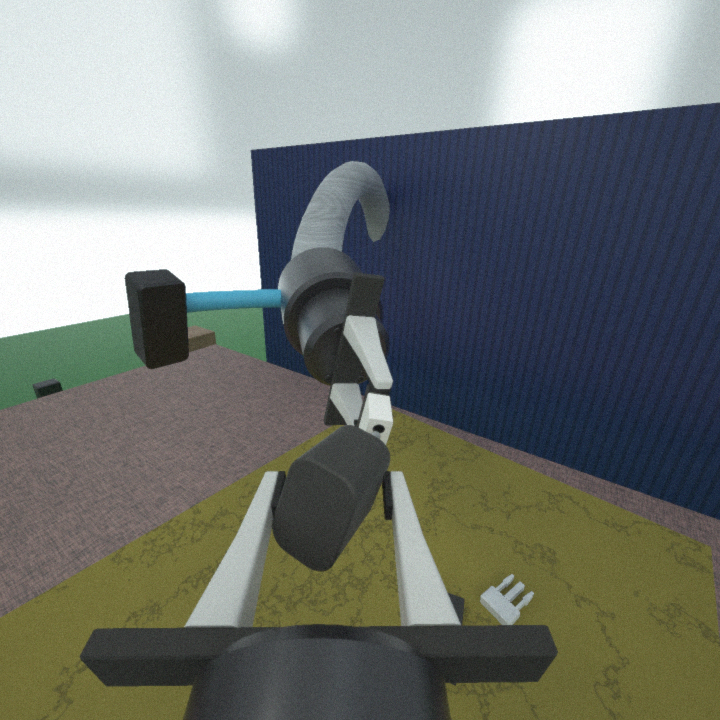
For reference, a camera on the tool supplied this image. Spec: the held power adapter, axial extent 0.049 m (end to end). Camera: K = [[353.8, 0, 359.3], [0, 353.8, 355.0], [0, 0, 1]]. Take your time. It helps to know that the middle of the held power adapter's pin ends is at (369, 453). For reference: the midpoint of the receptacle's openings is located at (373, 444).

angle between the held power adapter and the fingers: 32 degrees
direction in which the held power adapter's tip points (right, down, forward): [0.39, -0.14, 0.91]
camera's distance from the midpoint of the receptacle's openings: 16.5 cm
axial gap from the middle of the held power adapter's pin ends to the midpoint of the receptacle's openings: 6.2 mm
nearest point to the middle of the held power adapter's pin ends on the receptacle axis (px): (374, 455)
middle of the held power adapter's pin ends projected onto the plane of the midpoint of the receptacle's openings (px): (368, 443)
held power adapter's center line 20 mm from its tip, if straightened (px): (370, 492)
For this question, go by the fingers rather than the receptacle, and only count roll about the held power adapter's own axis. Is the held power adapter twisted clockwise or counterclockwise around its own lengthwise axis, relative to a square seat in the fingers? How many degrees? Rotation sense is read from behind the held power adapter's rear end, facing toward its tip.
20 degrees clockwise
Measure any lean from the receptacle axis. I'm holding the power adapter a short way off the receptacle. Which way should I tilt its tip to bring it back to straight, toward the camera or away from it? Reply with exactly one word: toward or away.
toward
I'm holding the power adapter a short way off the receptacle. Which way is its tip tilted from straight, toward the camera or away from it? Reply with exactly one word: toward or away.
away
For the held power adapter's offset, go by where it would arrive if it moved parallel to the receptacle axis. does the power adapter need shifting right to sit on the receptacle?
yes
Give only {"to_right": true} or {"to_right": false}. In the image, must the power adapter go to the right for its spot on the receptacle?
{"to_right": true}
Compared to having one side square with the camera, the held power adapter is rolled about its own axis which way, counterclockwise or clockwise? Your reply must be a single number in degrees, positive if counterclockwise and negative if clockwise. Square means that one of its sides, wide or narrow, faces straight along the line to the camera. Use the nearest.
+19
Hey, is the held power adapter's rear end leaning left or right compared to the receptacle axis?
left
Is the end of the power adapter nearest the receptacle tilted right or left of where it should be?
right
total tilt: 32 degrees
